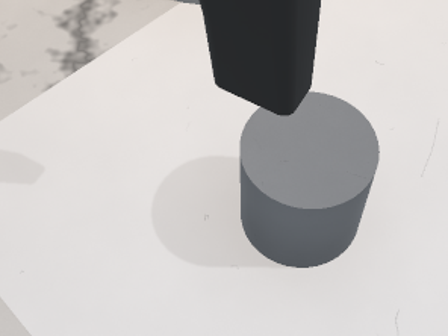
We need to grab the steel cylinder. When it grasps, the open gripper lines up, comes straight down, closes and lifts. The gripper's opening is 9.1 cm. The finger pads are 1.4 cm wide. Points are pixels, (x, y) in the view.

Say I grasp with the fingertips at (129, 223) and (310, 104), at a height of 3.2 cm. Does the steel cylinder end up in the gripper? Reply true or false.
false
